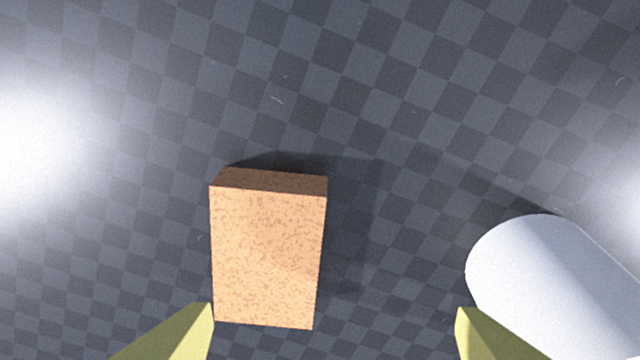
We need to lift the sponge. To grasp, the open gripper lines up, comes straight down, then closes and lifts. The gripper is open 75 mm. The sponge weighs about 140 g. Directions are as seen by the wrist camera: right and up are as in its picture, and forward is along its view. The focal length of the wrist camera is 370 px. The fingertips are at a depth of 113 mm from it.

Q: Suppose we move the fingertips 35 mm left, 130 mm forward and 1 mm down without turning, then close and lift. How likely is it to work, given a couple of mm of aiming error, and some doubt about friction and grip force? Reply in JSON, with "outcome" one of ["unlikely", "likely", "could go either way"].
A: {"outcome": "likely"}

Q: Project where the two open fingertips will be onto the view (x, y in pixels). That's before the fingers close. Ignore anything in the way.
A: (216, 244) and (329, 245)

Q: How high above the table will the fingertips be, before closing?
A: 7 mm
